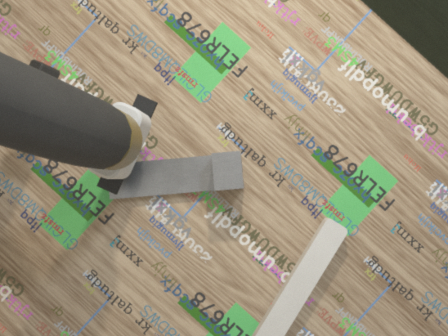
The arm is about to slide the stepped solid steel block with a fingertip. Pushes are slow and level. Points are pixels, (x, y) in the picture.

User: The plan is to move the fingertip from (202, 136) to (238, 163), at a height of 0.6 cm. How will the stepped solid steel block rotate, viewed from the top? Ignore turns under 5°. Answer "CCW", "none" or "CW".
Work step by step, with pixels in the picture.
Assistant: In the picture, it goes mostly right.
The center of mass is at (197, 173).
The push's line passes above the center of mass.
Pushing right, above the center of mass, turns it clockwise.
Answer: CW
